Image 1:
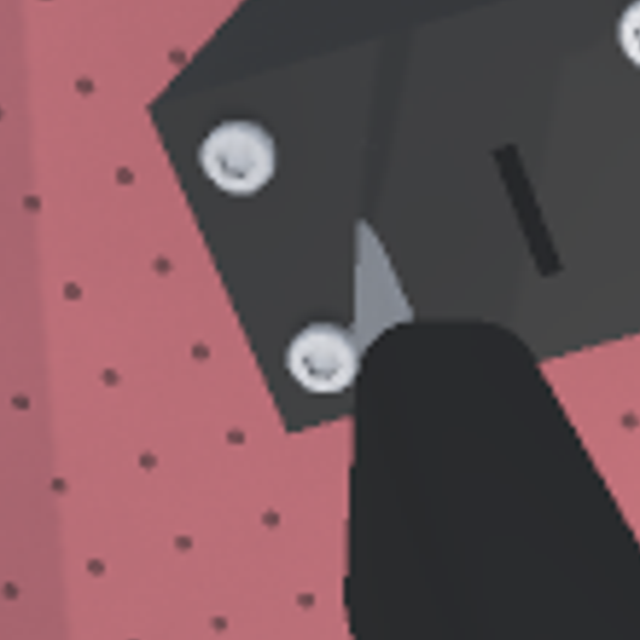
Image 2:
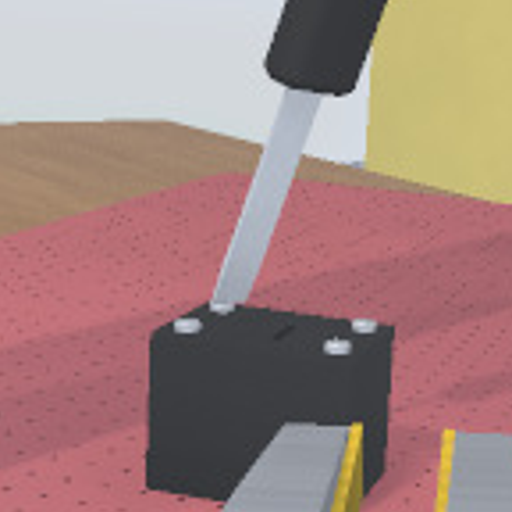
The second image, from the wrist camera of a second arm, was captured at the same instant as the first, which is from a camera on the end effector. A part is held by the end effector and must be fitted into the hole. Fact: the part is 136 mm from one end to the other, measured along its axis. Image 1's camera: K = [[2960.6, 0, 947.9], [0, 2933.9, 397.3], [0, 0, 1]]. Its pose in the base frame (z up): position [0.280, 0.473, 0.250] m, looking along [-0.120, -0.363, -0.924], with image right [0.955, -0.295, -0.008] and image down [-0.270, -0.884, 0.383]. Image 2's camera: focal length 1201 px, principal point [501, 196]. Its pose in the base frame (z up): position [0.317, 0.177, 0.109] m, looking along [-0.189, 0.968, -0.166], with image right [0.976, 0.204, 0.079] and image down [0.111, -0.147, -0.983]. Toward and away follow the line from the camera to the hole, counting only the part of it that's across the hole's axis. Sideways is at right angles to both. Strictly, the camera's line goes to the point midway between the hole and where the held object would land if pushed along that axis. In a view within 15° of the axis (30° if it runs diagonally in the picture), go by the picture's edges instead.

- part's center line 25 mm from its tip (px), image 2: [266, 196]
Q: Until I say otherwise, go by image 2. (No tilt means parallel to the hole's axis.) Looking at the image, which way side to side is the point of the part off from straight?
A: Left
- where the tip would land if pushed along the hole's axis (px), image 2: [227, 325]
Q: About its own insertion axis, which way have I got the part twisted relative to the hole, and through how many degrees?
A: Clockwise, through 24.0 degrees.
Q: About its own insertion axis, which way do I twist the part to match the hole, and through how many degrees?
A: Counterclockwise, through 24.0 degrees.
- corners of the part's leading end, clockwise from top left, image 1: [358, 222], [365, 222], [359, 342], [352, 342]
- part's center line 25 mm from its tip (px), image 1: [393, 370]
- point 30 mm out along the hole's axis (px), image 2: [291, 194]
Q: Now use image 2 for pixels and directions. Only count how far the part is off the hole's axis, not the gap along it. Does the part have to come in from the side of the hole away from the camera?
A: Yes
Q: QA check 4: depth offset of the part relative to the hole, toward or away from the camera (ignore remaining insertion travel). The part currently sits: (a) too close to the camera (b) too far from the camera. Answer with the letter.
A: b
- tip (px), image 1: [359, 282]
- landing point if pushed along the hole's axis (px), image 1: [371, 259]
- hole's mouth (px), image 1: [527, 211]
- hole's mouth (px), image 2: [284, 332]
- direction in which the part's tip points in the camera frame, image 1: [-0.28, -0.28, 0.92]
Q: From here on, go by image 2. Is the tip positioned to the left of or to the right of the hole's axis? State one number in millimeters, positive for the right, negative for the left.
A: -12.1
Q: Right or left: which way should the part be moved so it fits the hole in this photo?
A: right
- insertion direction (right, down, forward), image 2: [-0.08, 0.98, 0.17]
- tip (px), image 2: [228, 302]
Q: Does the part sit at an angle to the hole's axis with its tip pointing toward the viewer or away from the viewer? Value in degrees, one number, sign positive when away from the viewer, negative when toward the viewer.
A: 6.5
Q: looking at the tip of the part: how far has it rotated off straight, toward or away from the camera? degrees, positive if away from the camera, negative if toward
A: +6.5°
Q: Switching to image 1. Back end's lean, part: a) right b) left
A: a
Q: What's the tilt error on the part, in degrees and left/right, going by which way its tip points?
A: 11.9° left
